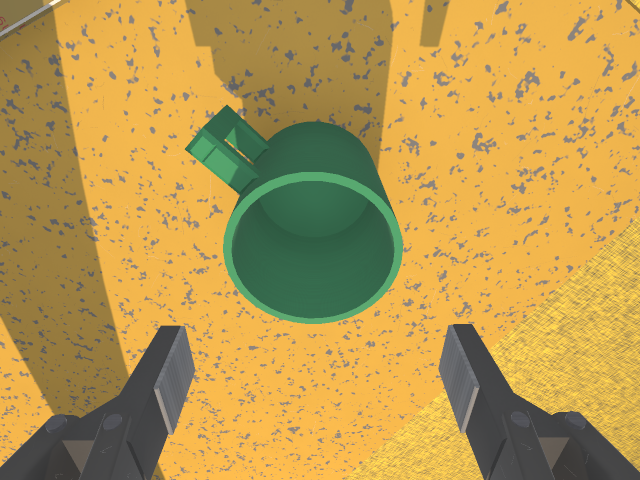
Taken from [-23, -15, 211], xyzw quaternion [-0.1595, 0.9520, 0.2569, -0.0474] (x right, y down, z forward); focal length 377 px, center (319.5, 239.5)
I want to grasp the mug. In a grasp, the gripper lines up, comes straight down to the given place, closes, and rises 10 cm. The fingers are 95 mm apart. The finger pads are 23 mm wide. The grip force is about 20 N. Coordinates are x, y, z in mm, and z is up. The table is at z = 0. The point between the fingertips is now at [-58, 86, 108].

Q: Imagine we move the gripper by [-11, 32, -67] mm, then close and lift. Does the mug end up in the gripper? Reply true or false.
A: false

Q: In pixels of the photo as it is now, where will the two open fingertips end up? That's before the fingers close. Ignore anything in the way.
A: [233, 303] and [398, 302]

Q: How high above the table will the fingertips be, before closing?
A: 42 mm

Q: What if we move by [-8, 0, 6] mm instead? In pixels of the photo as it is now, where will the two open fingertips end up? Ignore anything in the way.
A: [207, 366] and [467, 365]

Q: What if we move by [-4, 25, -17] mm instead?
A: [201, 359] and [412, 358]

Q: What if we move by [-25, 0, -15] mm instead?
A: [260, 335] and [484, 334]

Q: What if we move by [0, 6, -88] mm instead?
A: [232, 242] and [394, 241]
